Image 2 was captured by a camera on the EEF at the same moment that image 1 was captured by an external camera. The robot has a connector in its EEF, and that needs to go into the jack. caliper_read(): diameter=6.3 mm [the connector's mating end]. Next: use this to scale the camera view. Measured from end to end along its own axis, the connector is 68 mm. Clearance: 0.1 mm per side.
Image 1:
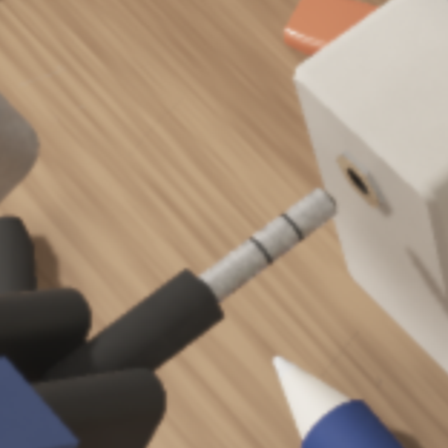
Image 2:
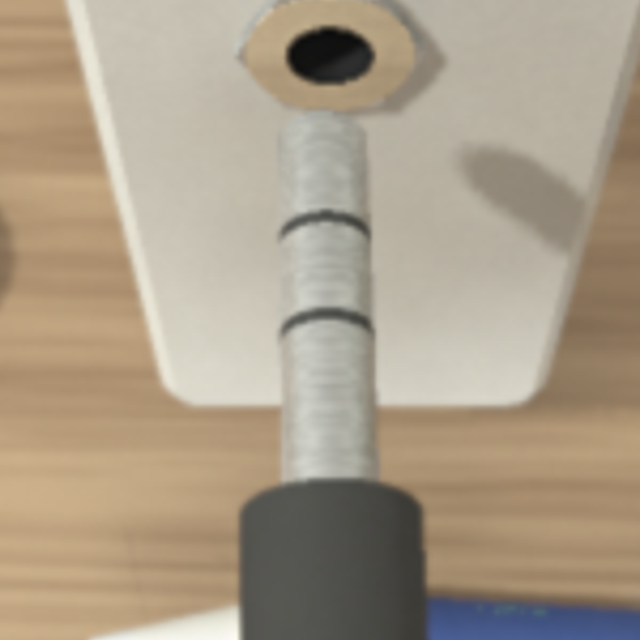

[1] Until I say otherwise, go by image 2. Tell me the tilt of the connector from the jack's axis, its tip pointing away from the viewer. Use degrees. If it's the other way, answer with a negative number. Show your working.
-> If it were straight, the connector would be seen about 53° from end-on
It's seen about 52° from end-on
Its rear end leans 53 - 52 = 1° toward the viewer, so its tip points away from the viewer
Answer: 1
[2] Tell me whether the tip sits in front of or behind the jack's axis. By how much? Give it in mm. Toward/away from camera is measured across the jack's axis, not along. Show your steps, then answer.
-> Image 2: tip at (322, 129), jack at (329, 56)
Image 1: tip at (329, 198), jack at (357, 181)
Let g be the gap along the axis, d the offset away from image 2's camera, and s the offset to the right in image 2
s ≈ -0.5 mm
In image 2 it looks 4.9 mm out along the axis: 0.78 g + 0.63 d = 4.9
In image 1 it looks 6.2 mm out along the axis: 0.97 g + 0.22 d - 0.13 s = 6.2
Solving: g = 6.3 mm, d = -0.1 mm
Answer: In front, 0.1 mm
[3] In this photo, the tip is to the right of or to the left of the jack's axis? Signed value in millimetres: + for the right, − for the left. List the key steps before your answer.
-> Tip at (322, 129), jack at (329, 56)
Gap along the axis ≈ 6.4 mm
Pushed straight in, it lands at (322, 55)
Its miss has a component of 7.4 px to the left
Scale that way ≈ 13.74 px/mm
Offset = 7.4 / 13.74 = 0.5 mm
Answer: -0.5
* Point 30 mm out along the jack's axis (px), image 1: (232, 275)
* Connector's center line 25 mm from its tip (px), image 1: (225, 277)
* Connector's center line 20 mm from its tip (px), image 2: (328, 378)
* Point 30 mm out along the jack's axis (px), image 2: (330, 431)
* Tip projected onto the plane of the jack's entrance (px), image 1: (356, 179)
